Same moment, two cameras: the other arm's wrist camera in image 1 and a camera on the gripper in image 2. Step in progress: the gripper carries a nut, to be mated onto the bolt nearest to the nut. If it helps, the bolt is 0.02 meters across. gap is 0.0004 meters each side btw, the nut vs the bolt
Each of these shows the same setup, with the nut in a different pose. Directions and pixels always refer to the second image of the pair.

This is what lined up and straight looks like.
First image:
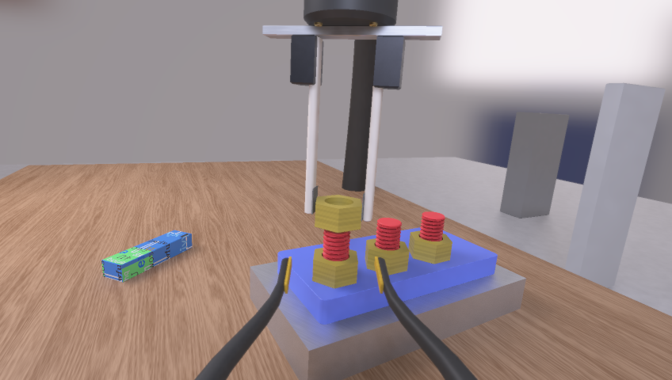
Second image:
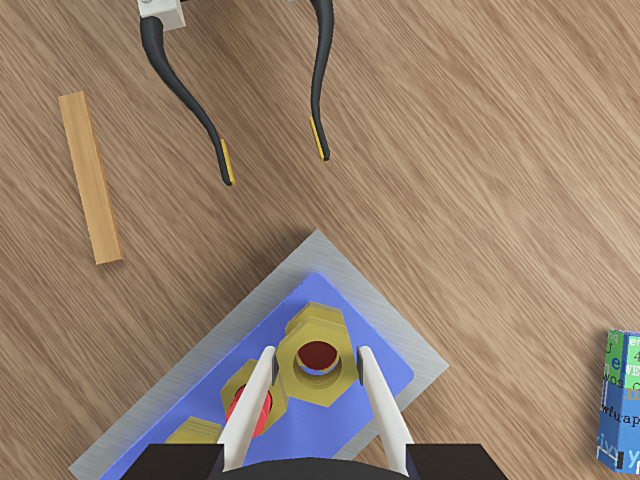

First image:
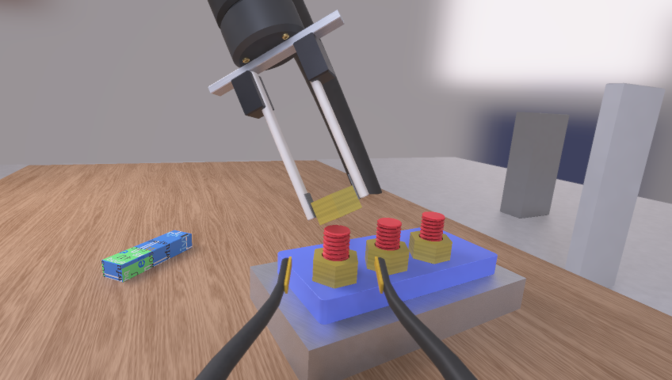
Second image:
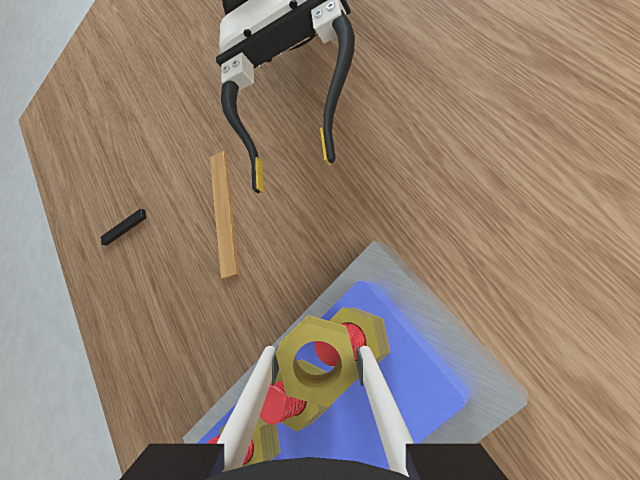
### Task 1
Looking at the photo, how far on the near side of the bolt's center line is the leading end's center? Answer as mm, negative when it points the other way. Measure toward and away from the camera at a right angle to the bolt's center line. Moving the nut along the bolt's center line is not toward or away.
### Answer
-2.7
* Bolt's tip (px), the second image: [330, 345]

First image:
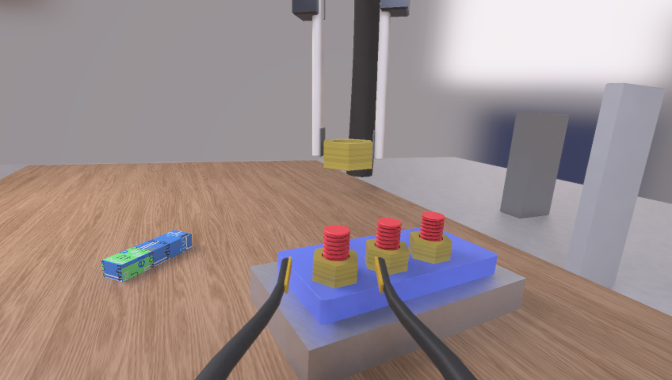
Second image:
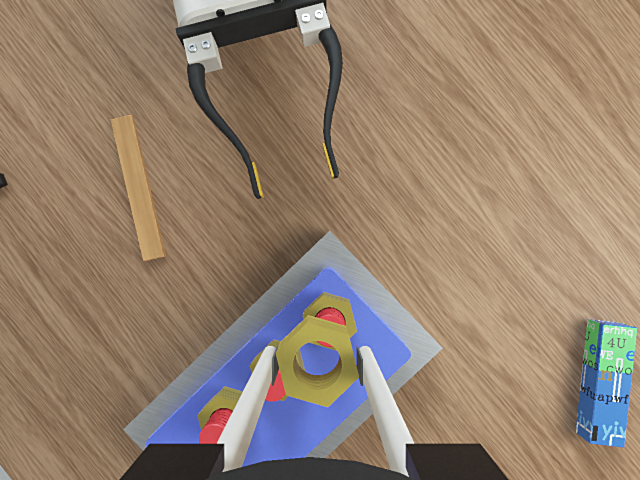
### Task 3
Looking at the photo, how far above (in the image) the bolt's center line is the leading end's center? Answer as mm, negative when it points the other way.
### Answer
1.2
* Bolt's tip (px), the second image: [329, 330]

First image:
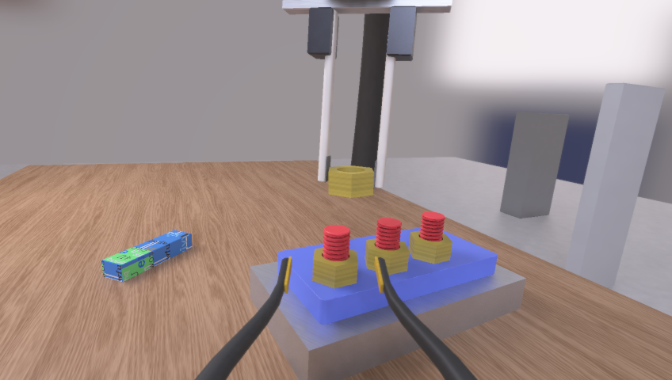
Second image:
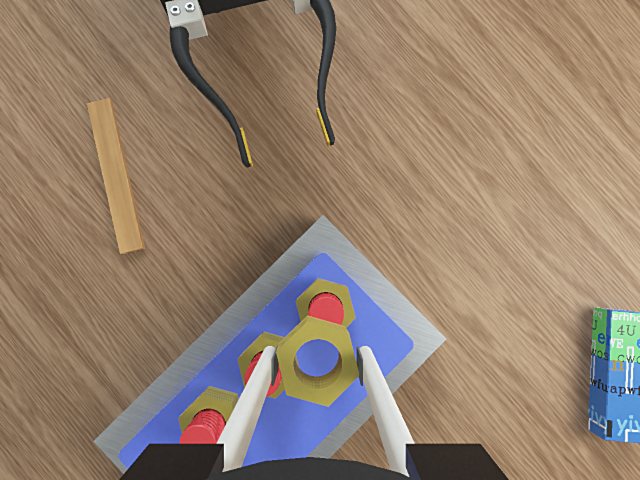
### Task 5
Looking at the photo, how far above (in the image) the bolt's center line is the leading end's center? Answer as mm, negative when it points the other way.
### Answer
-14.6
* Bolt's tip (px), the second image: [326, 314]

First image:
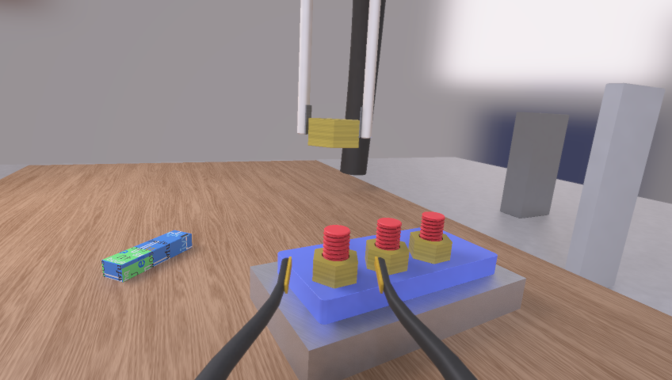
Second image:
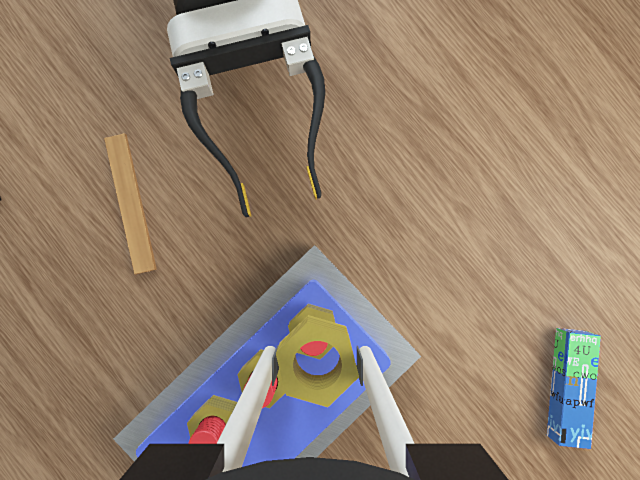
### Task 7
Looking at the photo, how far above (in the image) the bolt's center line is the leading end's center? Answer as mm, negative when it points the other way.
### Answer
9.4
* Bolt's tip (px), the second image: [312, 340]
